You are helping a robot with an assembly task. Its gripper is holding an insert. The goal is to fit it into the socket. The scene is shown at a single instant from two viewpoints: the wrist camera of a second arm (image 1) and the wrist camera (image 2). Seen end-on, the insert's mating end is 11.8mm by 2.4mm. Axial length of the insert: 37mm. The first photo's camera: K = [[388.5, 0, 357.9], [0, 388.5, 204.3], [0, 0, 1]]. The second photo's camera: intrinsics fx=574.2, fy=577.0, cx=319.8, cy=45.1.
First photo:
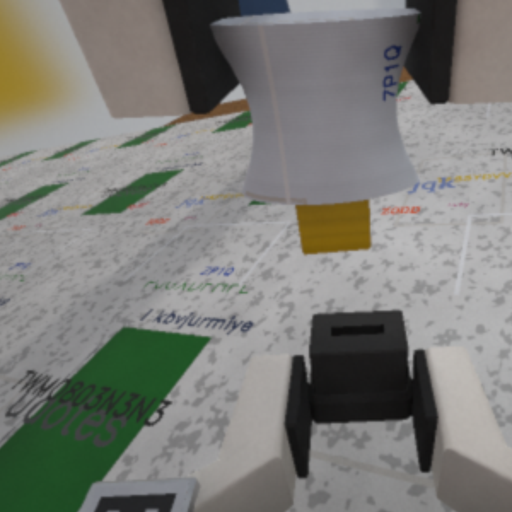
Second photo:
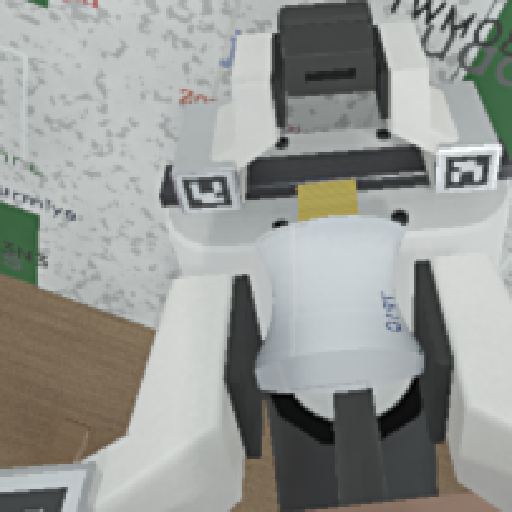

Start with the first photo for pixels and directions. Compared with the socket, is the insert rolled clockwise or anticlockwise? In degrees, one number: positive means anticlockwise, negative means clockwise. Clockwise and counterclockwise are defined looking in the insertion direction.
3
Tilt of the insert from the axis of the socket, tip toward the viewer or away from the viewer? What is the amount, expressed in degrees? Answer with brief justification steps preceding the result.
Tip at [336, 248]
30 mm back along its center line: [320, 71]
If it were straight, that would be at [323, 69]
The difference has a component of 1.6 px toward the viewer
At about 1.44 px/mm, that's 1.6 / 1.44 = 1.1 mm
Its rear end leans asin(1.1 / 30) = 2° that way, so its tip points away from the viewer
Final answer: away, 2°
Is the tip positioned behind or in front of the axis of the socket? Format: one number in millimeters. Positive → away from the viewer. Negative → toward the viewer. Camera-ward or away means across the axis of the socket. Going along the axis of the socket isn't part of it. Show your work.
The first photo: tip at [336, 248], socket at [357, 330]
The second photo: tip at [326, 185], socket at [330, 75]
Let g be the gap along the axis, d the offset away from the first photo's camera, and s the offset to the right in the first photo
s ≈ -3.2 mm
In the first photo it looks 13.8 mm out along the axis: 0.67 g + 0.74 d + 0.02 s = 13.8
In the second photo it looks 22.2 mm out along the axis: 0.57 g - 0.82 d = 22.2
Solving: g = 28.6 mm, d = -7.2 mm
Final answer: -7.2
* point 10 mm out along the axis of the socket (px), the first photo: [356, 297]
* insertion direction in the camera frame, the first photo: [0.03, 0.87, 0.50]
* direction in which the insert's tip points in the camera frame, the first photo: [0.04, 0.85, 0.53]
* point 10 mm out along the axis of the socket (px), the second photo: [333, 100]
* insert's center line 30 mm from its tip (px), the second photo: [335, 329]
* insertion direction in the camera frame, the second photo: [-0.05, -0.53, 0.85]
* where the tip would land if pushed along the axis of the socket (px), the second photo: [320, 100]
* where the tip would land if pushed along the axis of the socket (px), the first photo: [345, 357]
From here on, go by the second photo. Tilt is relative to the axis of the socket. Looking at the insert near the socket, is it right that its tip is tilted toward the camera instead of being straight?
Yes
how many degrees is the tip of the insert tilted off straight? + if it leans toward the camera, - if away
+2°
